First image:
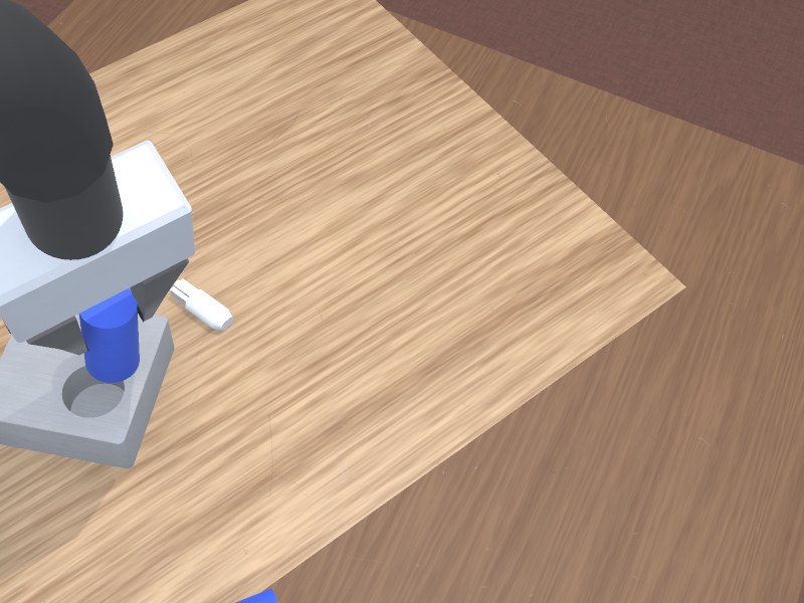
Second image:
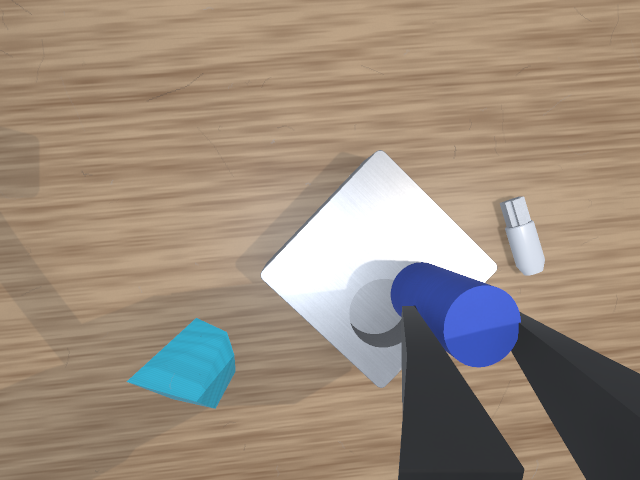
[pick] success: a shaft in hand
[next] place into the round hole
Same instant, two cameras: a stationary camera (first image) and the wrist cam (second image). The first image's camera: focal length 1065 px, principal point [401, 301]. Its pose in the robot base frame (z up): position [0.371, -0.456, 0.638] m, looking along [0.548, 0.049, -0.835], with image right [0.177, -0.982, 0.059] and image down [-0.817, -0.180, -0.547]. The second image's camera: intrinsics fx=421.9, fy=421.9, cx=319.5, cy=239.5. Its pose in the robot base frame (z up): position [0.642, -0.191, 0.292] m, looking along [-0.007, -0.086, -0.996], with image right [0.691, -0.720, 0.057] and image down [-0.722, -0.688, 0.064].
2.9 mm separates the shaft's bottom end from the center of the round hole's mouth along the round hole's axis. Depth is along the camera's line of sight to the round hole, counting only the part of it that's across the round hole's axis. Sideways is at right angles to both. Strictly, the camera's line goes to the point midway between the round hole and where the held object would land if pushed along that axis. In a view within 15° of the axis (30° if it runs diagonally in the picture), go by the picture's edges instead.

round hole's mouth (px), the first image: [93, 390]
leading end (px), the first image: [112, 360]
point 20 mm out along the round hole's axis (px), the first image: [86, 373]
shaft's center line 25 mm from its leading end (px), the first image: [110, 337]
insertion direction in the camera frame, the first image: [-0.06, 0.55, 0.83]
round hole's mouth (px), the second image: [383, 313]
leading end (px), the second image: [420, 292]
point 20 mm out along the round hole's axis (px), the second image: [392, 323]
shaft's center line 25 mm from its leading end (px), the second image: [442, 305]
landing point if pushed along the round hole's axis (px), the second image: [418, 291]
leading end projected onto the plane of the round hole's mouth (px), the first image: [113, 362]
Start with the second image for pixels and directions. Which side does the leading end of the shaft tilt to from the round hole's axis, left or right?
left
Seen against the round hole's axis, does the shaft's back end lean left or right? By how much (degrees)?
right, 7°
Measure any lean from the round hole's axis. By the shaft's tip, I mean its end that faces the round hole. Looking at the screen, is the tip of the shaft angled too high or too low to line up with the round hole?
Too high
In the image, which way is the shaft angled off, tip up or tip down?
Tip up
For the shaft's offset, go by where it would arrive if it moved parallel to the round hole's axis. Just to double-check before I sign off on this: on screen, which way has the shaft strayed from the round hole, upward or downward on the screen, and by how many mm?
Upward, 11.0 mm
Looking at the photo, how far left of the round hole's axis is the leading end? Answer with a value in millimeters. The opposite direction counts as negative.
-17.7
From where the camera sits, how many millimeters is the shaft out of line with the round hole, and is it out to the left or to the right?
17.7 mm, to the right
